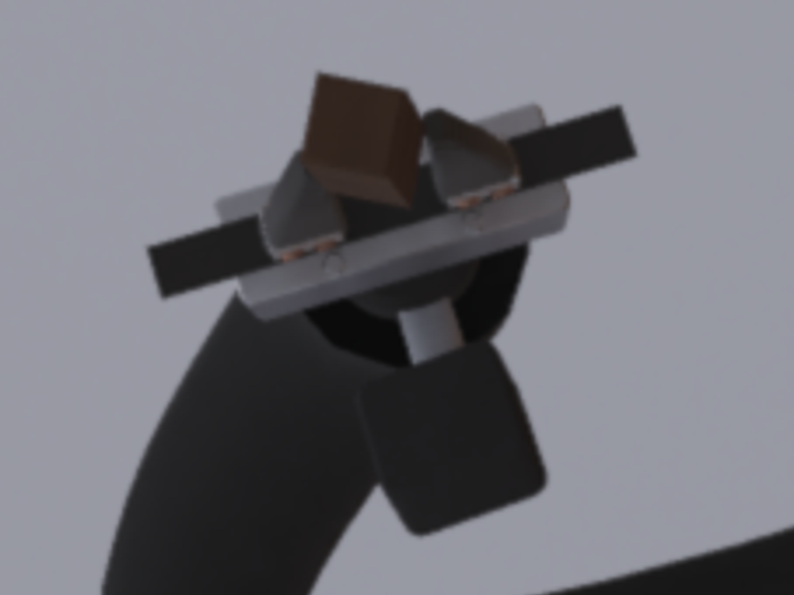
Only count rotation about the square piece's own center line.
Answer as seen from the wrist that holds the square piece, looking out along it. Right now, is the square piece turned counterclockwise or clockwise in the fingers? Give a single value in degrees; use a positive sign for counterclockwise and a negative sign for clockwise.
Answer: 28
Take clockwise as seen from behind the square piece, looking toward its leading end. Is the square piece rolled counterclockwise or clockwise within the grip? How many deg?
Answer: Counterclockwise, 28°
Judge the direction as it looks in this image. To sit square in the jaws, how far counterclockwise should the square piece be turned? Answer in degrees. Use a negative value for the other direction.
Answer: 28
